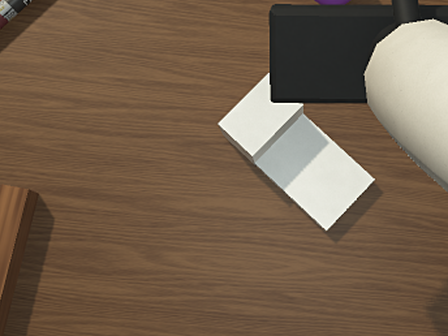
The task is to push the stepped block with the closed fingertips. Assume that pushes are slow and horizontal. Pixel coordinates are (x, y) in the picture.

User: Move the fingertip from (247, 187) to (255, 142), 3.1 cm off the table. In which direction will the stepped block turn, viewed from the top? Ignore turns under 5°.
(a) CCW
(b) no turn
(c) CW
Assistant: c
